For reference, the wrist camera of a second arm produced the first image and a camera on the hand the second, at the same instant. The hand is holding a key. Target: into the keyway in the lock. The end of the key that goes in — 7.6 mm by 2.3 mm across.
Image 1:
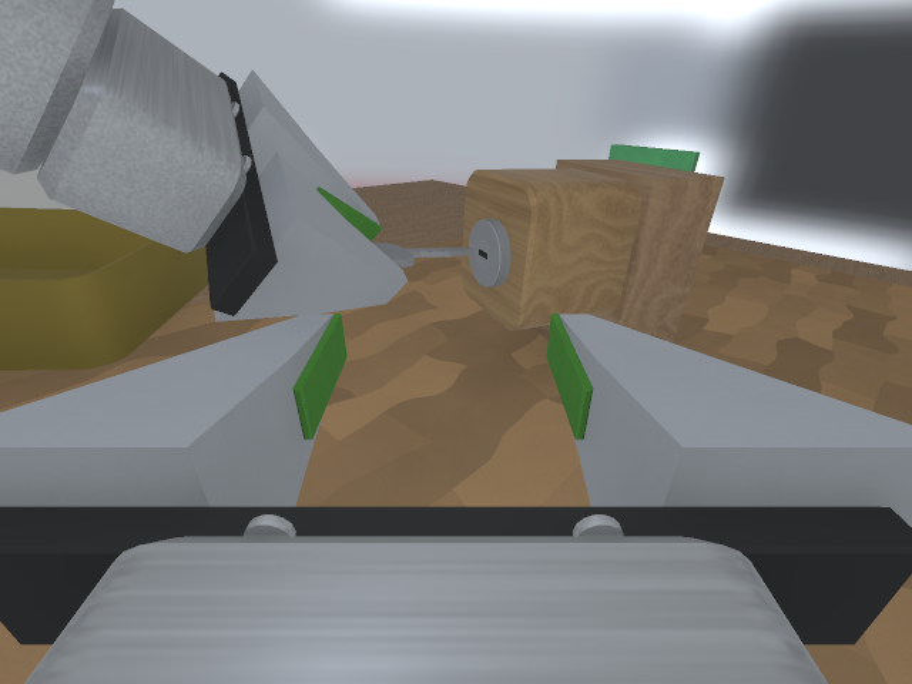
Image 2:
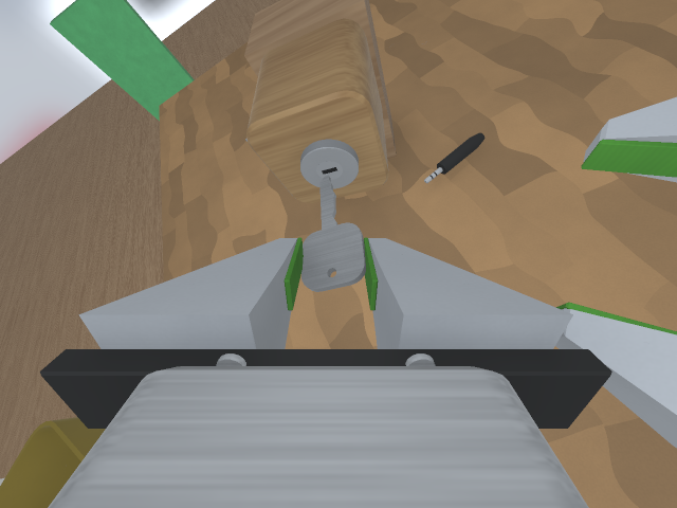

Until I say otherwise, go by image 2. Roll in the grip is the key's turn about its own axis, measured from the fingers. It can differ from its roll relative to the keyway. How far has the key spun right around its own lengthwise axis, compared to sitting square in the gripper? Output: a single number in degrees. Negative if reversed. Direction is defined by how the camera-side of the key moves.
-22
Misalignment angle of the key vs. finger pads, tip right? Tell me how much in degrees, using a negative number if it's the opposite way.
-4
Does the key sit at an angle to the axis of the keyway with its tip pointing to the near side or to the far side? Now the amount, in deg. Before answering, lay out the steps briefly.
Tip at (327, 177)
50 mm back along its center line: (333, 265)
If it were straight, that would be at (325, 271)
The difference has a component of 4.7 px to the near side
At about 0.88 px/mm, that's 4.7 / 0.88 = 5.3 mm
Its back end leans asin(5.3 / 50) = 6° that way, so its tip points to the far side
Answer: 6° to the far side
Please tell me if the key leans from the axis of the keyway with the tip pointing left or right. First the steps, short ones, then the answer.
Tip at (327, 177)
50 mm back along its center line: (333, 265)
If it were straight, that would be at (325, 271)
The difference has a component of 7.5 px right
At about 2.44 px/mm, that's 7.5 / 2.44 = 3.1 mm
Its back end leans asin(3.1 / 50) = 4° that way, so its tip points left
Answer: Left
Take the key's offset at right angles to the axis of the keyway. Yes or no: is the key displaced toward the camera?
Yes
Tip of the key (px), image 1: (471, 251)
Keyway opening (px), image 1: (483, 254)
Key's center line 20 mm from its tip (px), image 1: (431, 252)
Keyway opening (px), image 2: (329, 170)
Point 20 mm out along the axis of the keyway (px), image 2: (329, 203)
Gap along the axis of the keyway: 5.6 mm
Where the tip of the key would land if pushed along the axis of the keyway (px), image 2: (327, 168)
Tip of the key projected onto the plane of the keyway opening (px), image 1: (482, 250)
